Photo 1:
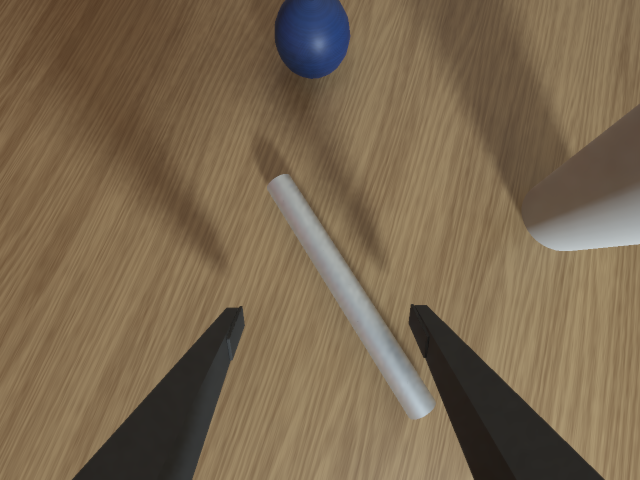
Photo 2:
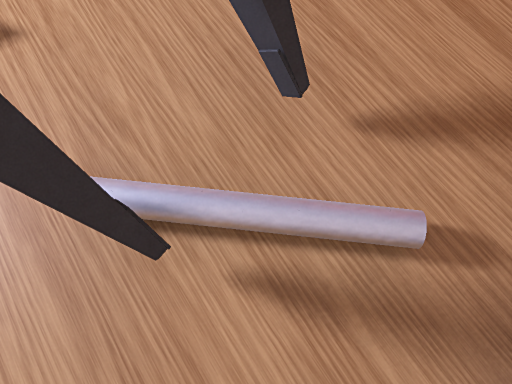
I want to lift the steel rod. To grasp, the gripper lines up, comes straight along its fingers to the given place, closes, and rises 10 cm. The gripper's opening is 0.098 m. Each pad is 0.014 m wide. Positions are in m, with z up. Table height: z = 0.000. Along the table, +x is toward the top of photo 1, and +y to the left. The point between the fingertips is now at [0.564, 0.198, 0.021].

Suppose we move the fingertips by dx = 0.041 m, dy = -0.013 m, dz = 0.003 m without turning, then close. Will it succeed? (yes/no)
no
